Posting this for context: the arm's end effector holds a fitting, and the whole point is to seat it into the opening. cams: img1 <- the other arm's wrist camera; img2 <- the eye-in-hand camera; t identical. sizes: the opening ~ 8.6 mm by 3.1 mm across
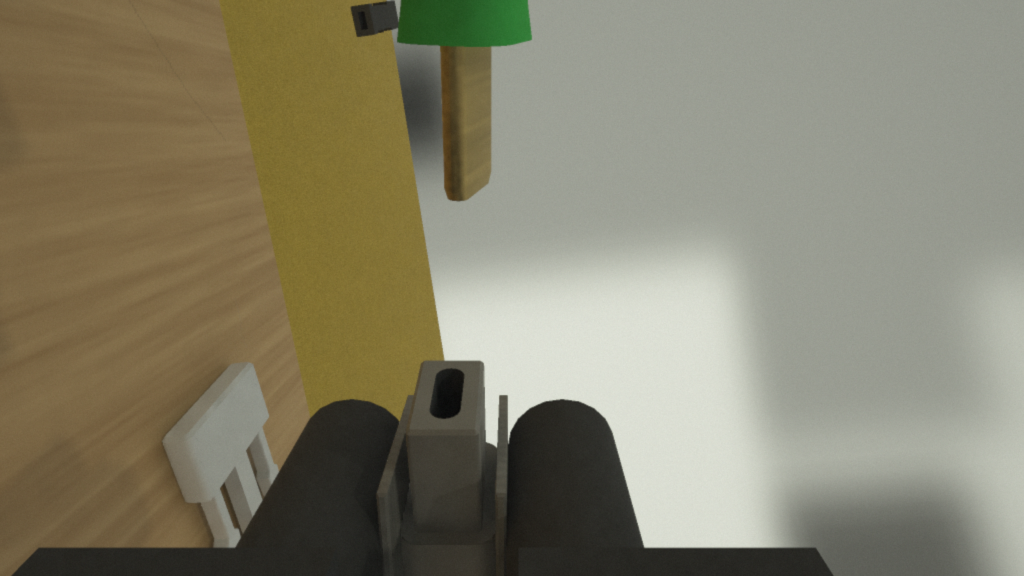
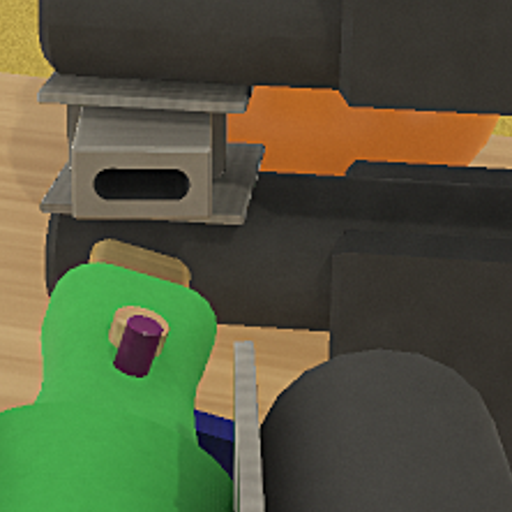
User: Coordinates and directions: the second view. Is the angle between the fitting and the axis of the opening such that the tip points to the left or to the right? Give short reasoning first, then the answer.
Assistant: Tip at [141, 259]
30 mm back along its center line: [102, 481]
If it were straight, that would be at [119, 489]
The difference has a component of 17.8 px to the left
At about 18.0 px/mm, that's 17.8 / 18.0 = 1.0 mm
Its rear end leans asin(1.0 / 30) = 2° that way, so its tip points to the right
Answer: right

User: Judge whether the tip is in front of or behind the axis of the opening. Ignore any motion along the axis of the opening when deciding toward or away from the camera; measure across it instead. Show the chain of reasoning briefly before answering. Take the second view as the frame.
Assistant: The second view: tip at [141, 259], opening at [141, 184]
The first view: tip at [468, 190], opening at [447, 392]
Let g be the gap along the axis, d the offset away from the second view's camera, and s the offset to the right in the second view
s ≈ 0.6 mm
In the second view it looks 5.5 mm out along the axis: 0.38 g + 0.93 d - 0.01 s = 5.5
In the first view it looks 16.9 mm out along the axis: 0.81 g + 0.13 d - 0.57 s = 16.9
Solving: g = 21.8 mm, d = -3.0 mm
Answer: in front

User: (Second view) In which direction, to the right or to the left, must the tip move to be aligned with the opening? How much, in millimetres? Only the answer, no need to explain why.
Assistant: 0.6 mm left

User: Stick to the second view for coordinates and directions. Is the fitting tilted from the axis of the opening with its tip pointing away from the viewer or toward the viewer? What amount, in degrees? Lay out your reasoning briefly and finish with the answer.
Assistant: Tip at [141, 259]
30 mm back along its center line: [102, 481]
If it were straight, that would be at [119, 489]
The difference has a component of 6.2 px toward the viewer
At about 15.57 px/mm, that's 6.2 / 15.57 = 0.4 mm
Its rear end leans asin(0.4 / 30) = 1° that way, so its tip points away from the viewer
Answer: 1 degree away

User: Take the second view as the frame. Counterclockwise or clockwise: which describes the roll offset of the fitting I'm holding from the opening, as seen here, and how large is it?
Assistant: Clockwise, 17°.
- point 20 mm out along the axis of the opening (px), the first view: [437, 205]
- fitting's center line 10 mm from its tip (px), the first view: [467, 67]
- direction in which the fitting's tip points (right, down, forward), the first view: [-0.02, 0.91, 0.42]
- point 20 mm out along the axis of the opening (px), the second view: [131, 284]
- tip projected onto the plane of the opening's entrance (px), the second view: [151, 154]
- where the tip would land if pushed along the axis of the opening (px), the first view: [475, 397]
